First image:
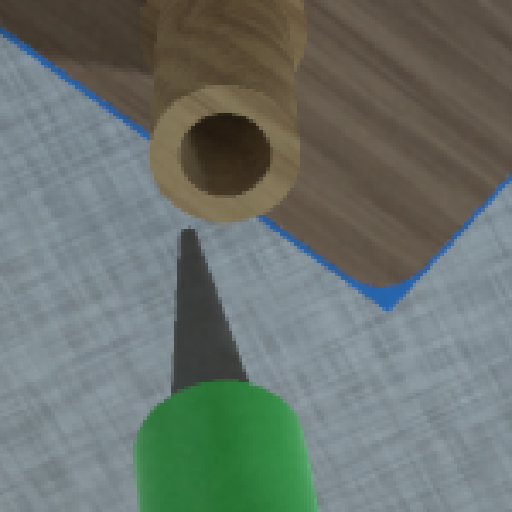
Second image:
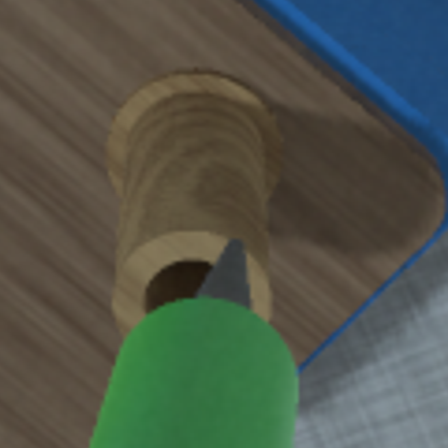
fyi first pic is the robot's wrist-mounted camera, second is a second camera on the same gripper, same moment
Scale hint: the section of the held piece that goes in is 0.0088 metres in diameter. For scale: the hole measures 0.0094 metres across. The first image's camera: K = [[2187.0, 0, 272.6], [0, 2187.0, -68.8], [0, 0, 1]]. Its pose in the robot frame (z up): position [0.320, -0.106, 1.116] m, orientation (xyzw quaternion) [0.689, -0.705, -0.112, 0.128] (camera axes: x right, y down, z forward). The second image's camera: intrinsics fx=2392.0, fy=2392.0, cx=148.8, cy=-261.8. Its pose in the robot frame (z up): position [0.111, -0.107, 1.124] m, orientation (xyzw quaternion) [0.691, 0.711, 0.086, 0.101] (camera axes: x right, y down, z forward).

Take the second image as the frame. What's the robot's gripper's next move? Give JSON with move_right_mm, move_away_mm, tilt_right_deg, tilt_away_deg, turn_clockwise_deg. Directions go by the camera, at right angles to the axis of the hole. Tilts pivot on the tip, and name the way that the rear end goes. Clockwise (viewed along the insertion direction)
{"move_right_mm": -4.2, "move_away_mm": 7.4, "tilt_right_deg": 5, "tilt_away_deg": 8, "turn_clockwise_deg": 0}
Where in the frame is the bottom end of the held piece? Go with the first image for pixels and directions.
[188, 234]
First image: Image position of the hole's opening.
[225, 155]
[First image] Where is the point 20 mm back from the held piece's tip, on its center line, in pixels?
[205, 357]
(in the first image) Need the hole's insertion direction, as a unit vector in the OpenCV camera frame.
[-0.03, -0.33, 0.94]
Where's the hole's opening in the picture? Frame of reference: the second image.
[191, 302]
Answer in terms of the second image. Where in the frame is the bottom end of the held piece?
[235, 246]
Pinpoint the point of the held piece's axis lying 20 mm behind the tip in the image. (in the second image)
[218, 326]
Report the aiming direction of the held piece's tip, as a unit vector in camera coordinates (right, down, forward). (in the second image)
[0.11, -0.13, 0.98]
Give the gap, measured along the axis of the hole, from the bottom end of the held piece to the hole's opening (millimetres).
2.7 mm
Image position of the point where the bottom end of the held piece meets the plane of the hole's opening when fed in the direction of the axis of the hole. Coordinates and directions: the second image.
[235, 233]
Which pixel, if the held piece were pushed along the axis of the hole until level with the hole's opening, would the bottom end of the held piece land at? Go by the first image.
[188, 222]
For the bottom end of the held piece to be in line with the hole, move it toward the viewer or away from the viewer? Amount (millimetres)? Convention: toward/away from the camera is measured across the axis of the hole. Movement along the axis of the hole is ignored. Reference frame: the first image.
Toward, 7.6 mm
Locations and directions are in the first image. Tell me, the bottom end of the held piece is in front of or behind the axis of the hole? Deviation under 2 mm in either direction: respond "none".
Behind
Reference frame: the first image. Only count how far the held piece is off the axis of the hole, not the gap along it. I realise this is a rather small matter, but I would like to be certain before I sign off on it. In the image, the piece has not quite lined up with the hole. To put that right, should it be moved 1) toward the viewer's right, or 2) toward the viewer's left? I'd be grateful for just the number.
1
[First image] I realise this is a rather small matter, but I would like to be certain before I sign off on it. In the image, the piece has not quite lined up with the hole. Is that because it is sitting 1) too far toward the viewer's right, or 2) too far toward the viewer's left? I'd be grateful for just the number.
2
